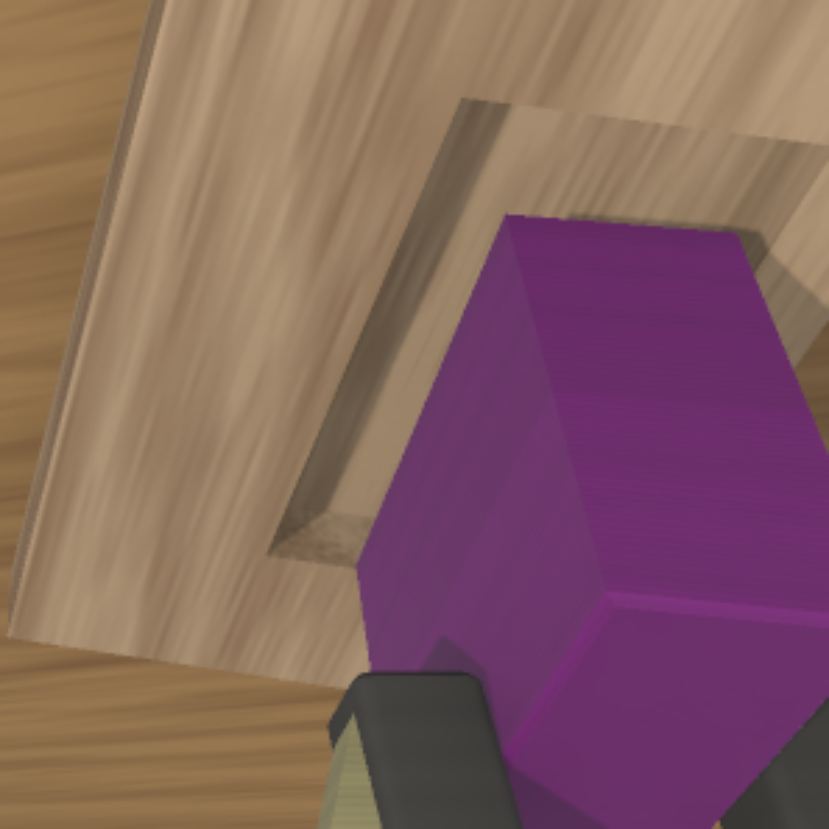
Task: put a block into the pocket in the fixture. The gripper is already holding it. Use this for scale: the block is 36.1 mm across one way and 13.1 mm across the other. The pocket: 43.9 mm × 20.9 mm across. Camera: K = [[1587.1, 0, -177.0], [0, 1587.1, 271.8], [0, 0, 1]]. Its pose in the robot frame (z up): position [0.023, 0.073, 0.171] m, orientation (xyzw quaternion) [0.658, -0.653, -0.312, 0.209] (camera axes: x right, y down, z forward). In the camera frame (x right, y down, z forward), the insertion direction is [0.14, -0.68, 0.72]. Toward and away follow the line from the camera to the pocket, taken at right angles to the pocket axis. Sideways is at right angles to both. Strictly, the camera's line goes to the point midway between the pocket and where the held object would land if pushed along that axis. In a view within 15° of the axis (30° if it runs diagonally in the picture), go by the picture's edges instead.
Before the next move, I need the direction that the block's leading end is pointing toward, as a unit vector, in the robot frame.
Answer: [0.03, 0.02, -1.00]

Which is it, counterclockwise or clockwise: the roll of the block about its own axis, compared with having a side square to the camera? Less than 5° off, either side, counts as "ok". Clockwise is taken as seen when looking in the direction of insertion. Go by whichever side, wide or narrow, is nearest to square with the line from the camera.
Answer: Clockwise

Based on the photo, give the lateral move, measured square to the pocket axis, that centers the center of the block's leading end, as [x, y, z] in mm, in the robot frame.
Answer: [2.2, 1.1, 0.0]

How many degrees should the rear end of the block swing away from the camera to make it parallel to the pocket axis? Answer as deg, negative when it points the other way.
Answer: -2

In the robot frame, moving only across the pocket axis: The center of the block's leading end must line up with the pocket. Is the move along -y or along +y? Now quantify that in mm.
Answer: 1.1 mm +y

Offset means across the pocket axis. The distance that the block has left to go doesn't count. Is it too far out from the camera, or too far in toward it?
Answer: Too far out from the camera, 2.4 mm.

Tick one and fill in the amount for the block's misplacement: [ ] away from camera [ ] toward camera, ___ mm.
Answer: Away from camera, 2.4 mm

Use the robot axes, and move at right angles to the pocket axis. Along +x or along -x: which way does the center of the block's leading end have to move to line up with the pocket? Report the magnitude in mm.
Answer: 2.2 mm +x

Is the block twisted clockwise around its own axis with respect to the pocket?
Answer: No

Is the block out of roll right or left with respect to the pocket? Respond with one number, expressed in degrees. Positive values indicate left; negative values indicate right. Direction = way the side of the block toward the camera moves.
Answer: 3

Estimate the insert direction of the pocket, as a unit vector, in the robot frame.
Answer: [0.00, 0.00, -1.00]
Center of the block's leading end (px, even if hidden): (520, 414)
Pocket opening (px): (508, 382)
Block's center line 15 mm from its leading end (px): (568, 606)
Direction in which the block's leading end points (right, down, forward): [0.12, -0.71, 0.70]
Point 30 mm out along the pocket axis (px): (607, 799)

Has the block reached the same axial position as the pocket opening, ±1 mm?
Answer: Yes
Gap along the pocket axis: 0.8 mm
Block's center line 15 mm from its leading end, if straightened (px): (565, 601)
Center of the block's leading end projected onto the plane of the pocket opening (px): (518, 405)
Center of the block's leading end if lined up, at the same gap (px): (510, 391)
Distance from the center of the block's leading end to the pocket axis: 2.5 mm
